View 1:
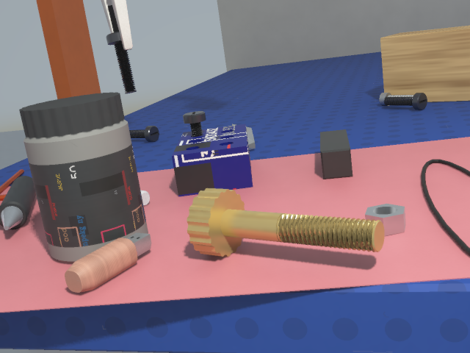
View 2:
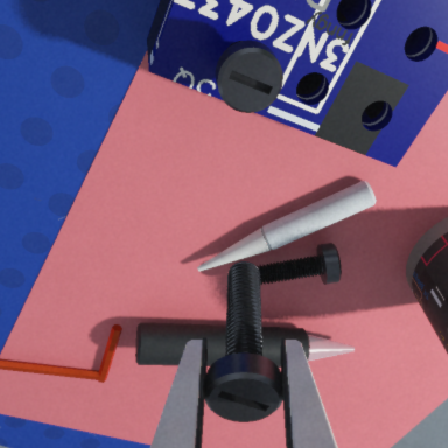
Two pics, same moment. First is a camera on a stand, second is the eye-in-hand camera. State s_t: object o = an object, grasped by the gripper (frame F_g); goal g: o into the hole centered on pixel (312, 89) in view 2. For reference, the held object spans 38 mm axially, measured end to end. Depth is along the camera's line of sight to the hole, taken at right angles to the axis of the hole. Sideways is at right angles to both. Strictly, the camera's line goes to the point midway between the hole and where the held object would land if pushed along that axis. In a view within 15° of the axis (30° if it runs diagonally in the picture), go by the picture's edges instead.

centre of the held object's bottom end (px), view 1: (130, 92)
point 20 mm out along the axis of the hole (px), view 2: (333, 122)
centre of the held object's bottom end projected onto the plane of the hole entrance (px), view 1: (140, 146)
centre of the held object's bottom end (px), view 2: (244, 273)

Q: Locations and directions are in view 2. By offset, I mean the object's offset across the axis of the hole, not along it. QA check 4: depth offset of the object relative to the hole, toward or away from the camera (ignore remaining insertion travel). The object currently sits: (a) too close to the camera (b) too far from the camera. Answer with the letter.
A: b

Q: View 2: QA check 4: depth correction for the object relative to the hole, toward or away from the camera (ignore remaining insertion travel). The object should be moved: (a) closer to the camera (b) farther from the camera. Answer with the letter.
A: a

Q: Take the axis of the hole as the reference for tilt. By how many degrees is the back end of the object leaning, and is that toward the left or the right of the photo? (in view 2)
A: 8°, toward the left.
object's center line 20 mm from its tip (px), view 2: (244, 332)
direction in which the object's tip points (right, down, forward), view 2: [0.00, -0.65, 0.76]
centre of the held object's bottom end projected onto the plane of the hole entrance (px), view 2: (225, 194)
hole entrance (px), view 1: (195, 141)
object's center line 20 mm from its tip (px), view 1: (123, 61)

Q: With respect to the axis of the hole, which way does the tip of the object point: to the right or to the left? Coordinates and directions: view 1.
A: right
